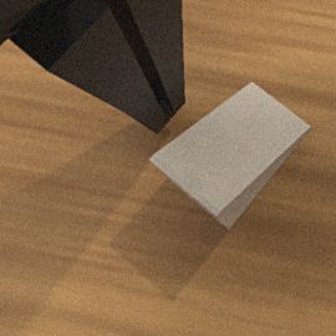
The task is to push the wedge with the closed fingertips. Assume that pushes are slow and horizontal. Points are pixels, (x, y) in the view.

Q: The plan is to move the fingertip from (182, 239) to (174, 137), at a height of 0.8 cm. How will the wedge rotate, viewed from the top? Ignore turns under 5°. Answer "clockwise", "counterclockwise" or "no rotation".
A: clockwise
